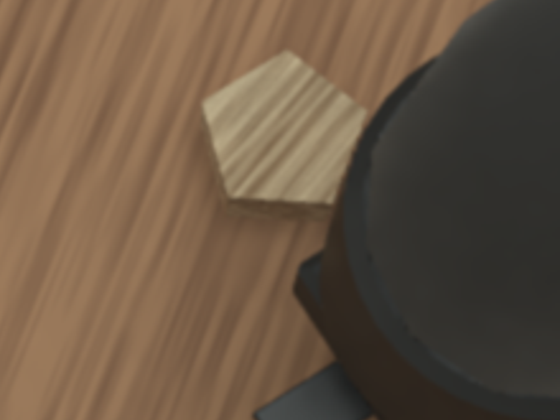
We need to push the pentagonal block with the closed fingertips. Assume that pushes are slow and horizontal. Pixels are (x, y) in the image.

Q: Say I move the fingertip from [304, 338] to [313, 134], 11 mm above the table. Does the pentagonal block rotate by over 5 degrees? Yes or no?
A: Yes
